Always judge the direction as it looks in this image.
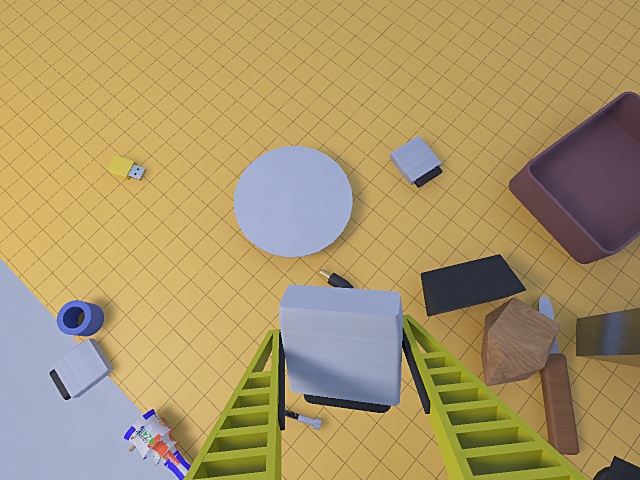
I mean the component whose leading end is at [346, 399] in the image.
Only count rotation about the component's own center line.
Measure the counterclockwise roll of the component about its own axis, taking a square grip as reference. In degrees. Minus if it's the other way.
-17
